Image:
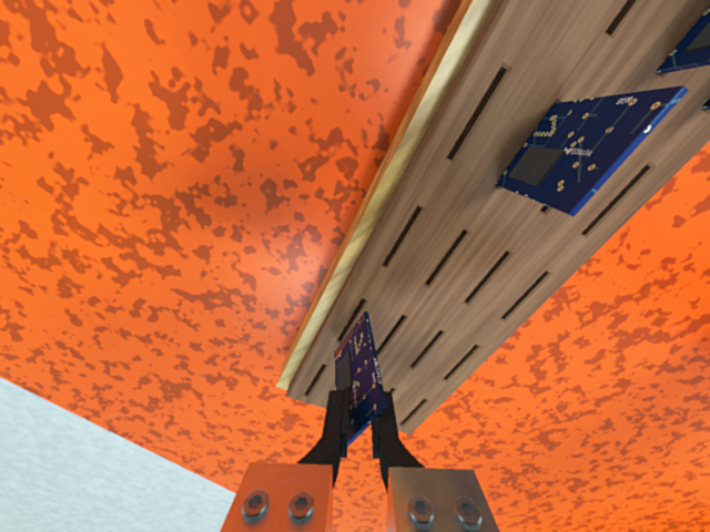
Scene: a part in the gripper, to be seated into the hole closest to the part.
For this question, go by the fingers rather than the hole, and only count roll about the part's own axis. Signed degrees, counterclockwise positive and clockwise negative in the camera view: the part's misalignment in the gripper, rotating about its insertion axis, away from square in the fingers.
-29.6°

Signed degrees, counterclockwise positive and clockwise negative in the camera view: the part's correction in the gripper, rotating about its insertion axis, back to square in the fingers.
29.6°

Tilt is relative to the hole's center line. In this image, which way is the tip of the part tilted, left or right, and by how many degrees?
Left, 6.0 degrees

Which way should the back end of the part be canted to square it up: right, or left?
It should be canted left.

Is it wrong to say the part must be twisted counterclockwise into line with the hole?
No

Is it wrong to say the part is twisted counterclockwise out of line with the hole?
Yes

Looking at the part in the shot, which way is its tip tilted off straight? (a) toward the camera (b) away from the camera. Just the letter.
a

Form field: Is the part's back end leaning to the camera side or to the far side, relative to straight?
The back end leans 2.6° to the far side.

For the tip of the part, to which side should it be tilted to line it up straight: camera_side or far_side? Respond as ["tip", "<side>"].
["tip", "far_side"]
